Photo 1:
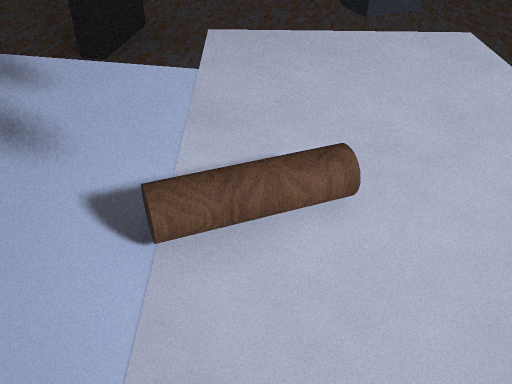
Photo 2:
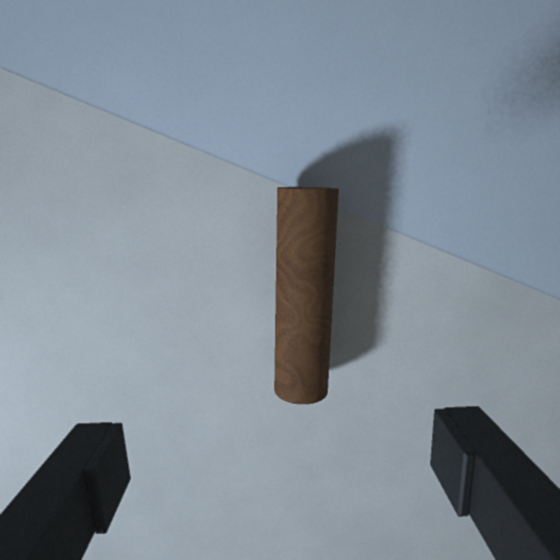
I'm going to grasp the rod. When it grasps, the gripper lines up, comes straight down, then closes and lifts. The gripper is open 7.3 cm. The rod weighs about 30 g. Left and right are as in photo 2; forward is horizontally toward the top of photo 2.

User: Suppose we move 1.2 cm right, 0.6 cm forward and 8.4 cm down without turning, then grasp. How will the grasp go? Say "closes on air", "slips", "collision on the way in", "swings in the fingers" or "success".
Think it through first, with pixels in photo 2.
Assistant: Open fingertips: (219, 310) and (386, 303)
Their height above the table: 2.2 cm
Way in: clear.
The fingers overlap it by 0.4 cm from their tips.
They meet a corner or a slope.
That's too steep for friction to hold.
Answer: slips
